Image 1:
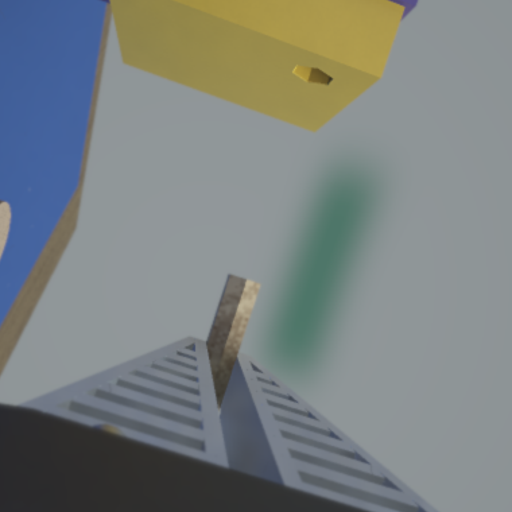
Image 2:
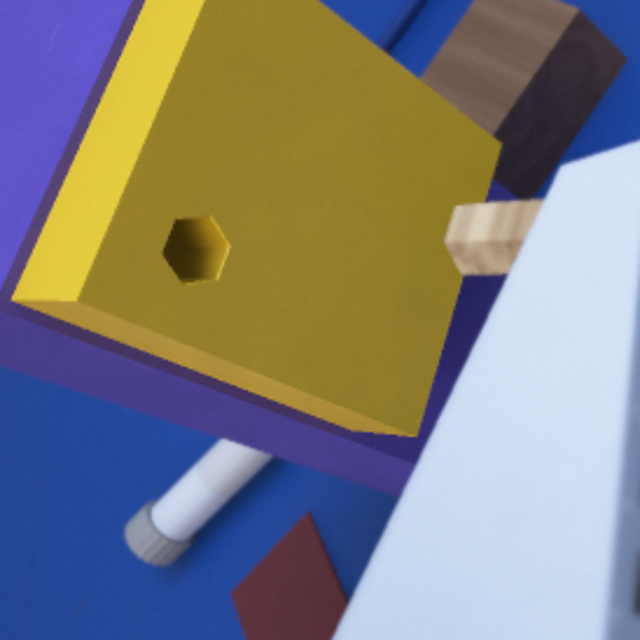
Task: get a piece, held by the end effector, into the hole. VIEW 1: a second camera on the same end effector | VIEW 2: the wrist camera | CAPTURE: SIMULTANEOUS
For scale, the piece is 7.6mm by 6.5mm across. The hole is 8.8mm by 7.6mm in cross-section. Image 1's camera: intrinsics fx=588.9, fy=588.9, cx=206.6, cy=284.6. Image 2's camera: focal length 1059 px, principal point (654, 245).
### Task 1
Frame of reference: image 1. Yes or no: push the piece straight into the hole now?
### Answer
Yes. It's lined up and straight, so push it straight in.
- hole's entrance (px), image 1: (312, 75)
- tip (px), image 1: (244, 278)
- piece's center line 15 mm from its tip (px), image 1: (221, 347)
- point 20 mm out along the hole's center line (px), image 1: (281, 168)
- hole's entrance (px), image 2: (197, 249)
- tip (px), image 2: (471, 238)
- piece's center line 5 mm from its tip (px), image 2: (511, 236)
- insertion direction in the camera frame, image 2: [-0.84, 0.02, 0.54]
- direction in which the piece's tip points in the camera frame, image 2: [-0.83, 0.02, 0.55]
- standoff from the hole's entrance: 44.0 mm
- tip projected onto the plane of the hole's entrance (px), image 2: (197, 248)
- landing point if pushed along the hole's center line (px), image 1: (312, 75)
